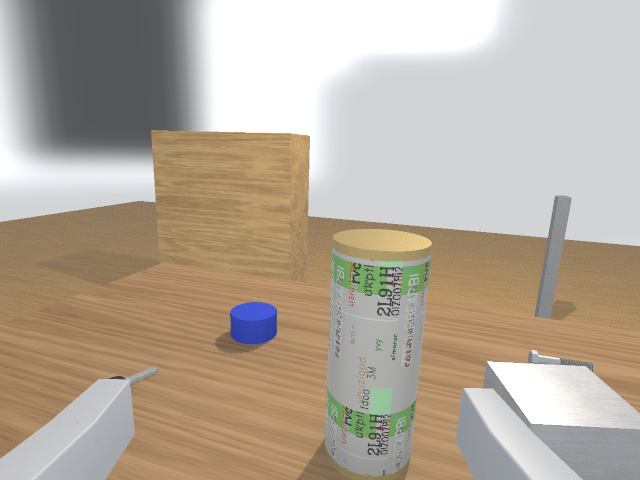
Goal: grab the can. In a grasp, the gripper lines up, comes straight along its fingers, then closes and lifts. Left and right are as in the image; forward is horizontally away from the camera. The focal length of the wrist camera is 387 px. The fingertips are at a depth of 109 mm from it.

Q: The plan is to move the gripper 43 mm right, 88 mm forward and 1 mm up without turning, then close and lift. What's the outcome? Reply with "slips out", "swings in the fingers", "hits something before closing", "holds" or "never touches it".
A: slips out

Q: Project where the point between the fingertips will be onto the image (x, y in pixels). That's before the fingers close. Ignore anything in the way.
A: [391, 296]
